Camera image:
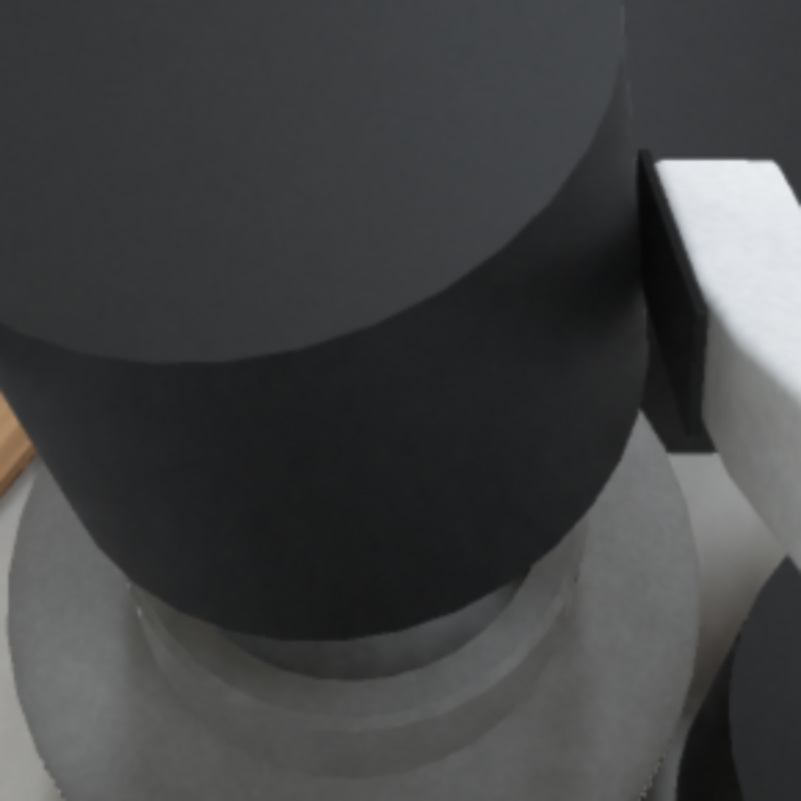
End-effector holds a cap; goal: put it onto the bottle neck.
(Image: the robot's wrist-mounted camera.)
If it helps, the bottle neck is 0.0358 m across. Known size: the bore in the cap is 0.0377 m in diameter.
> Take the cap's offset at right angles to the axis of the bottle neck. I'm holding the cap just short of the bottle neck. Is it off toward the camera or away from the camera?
It's off away from the camera.

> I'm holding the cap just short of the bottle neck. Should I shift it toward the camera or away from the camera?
I should shift it toward the camera.

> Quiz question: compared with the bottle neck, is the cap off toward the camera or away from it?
Away from it

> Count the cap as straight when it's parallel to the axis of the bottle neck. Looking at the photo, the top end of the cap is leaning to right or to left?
left

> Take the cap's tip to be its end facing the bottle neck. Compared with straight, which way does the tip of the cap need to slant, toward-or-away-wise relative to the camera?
Away from the camera
